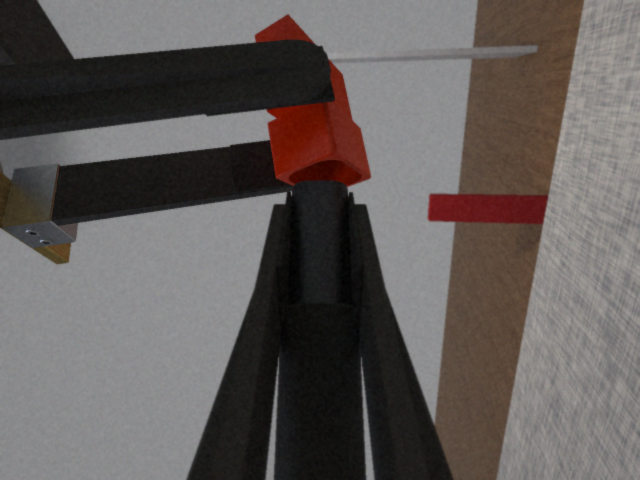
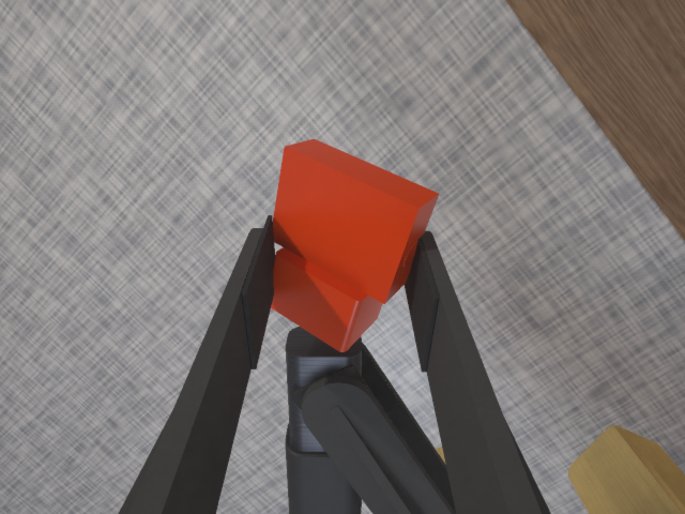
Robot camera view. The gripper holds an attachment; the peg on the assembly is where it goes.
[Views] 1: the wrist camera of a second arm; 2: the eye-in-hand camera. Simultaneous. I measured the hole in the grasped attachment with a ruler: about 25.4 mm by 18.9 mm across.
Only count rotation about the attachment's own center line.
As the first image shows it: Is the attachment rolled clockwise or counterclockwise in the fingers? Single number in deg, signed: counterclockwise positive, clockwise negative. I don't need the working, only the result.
31.8
